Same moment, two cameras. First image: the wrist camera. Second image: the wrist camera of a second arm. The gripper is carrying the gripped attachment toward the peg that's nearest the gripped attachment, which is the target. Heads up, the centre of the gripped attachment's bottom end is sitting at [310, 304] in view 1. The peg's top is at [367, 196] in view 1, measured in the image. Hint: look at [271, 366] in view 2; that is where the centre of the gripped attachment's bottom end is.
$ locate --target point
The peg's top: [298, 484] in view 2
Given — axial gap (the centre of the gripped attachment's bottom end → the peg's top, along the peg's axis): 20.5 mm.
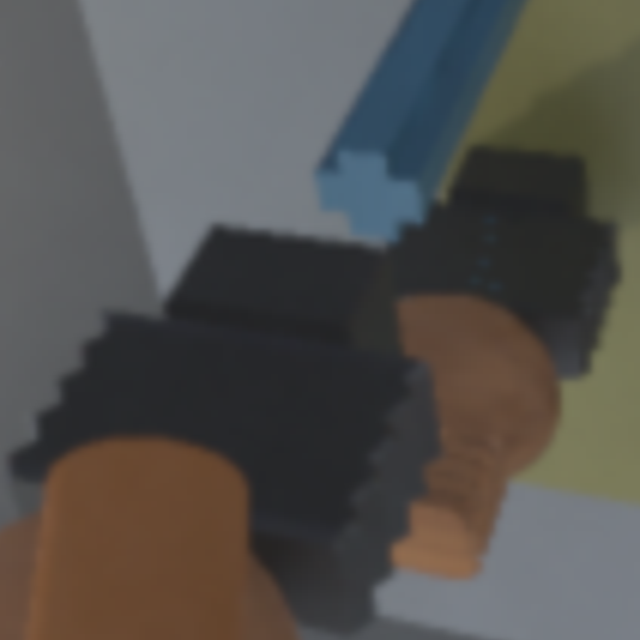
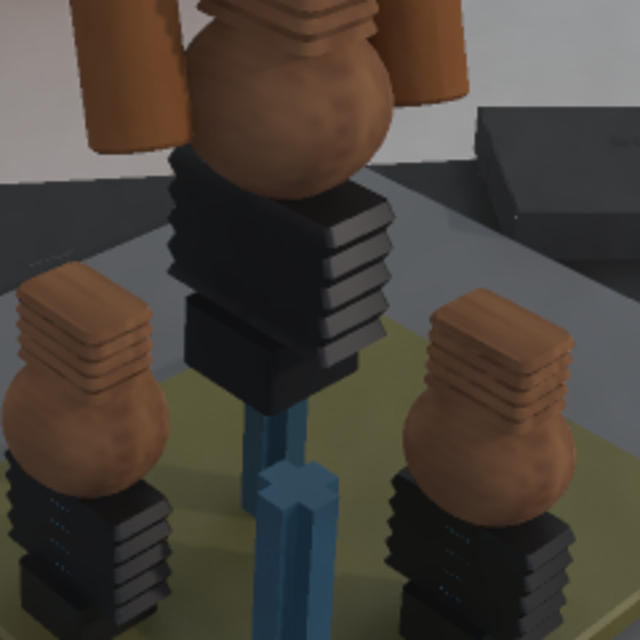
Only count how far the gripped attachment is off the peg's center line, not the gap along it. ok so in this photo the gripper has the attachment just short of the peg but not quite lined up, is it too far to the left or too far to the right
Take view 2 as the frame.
too far to the left

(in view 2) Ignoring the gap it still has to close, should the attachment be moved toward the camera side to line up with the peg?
No

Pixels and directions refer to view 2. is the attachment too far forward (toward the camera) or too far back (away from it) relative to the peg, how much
too far forward, 1.5 mm

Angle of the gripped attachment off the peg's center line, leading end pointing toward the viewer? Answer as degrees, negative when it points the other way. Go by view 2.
0.1

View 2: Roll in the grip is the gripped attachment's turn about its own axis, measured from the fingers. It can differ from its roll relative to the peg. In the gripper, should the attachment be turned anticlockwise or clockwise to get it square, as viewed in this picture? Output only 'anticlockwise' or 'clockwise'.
clockwise

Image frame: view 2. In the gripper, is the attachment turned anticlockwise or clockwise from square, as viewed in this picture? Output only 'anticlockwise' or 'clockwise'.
anticlockwise
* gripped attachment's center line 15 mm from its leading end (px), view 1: [247, 424]
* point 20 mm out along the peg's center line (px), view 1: [297, 330]
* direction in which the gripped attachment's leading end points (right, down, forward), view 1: [0.36, -0.63, 0.69]
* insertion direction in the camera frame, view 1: [0.36, -0.63, 0.69]
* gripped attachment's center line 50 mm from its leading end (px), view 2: [285, 18]
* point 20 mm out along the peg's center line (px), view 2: [304, 365]
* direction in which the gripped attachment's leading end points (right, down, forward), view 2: [-0.04, 0.89, 0.46]
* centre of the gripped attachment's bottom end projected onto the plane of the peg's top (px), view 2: [265, 490]
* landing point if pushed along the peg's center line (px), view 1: [383, 166]
